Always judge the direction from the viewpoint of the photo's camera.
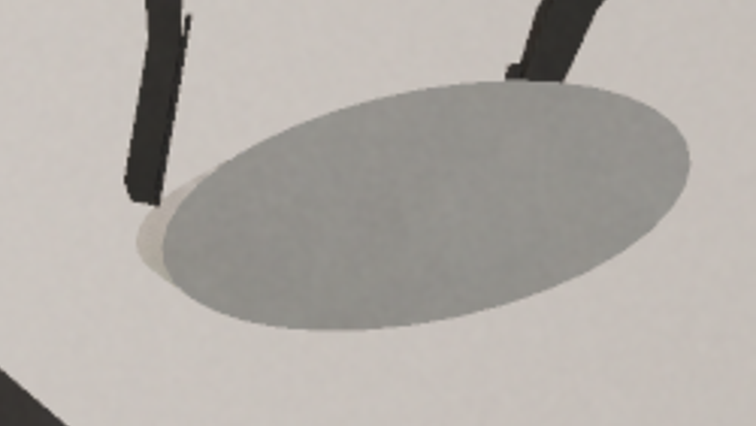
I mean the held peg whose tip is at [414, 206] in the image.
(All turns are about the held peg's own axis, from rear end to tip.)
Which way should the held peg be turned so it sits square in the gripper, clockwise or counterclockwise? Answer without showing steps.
clockwise

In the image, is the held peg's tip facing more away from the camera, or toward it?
toward
